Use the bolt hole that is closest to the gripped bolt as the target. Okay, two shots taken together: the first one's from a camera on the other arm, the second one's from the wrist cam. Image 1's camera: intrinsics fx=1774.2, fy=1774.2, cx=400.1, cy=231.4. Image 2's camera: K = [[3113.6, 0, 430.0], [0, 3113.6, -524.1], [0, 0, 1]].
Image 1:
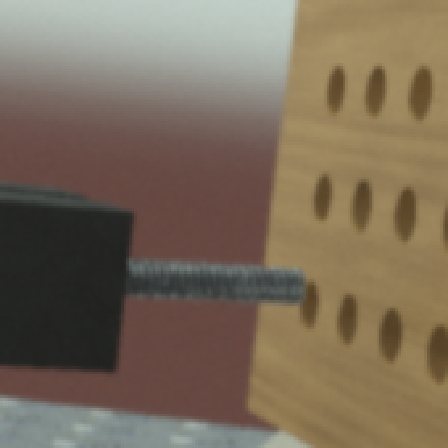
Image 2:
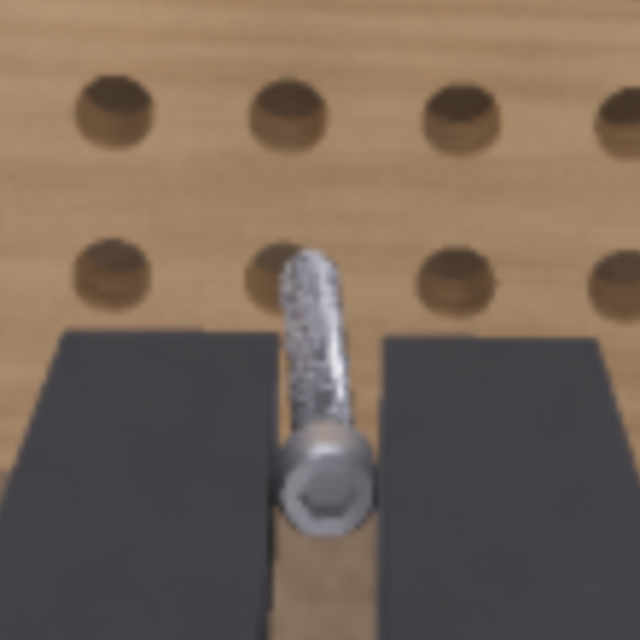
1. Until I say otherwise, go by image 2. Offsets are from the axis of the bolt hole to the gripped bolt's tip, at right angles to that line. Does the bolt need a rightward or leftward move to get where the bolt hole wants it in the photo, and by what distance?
Leftward, 1.4 mm
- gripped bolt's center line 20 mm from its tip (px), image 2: (326, 481)
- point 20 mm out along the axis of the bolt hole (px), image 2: (272, 465)
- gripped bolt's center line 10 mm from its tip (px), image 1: (177, 280)
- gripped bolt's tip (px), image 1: (300, 287)
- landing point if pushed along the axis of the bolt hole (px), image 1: (357, 292)
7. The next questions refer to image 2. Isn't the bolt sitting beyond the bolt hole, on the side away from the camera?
No
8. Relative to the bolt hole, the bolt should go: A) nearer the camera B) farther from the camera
B
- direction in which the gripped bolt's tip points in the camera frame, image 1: [0.90, 0.06, 0.44]
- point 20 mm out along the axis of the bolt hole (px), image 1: (100, 299)
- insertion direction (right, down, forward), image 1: [0.92, 0.10, 0.39]
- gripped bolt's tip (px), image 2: (310, 277)
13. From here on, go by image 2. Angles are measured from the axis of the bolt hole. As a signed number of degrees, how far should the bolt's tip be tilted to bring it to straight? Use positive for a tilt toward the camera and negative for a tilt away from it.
-2°
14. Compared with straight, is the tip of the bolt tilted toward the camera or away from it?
The tip is tilted 2° toward the camera.
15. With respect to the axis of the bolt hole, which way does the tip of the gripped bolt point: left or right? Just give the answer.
left
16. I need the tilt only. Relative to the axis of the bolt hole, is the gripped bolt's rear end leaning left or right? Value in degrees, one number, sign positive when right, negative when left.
3
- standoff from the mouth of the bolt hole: 4.8 mm
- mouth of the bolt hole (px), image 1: (347, 320)
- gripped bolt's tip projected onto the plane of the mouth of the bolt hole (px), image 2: (312, 237)
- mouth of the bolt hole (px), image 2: (284, 280)
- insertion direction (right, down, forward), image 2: [-0.02, -0.18, 0.98]
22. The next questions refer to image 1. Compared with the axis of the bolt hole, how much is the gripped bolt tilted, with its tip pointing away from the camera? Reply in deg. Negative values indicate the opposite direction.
3
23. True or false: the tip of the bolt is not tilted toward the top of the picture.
False
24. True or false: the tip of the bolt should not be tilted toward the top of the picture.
True
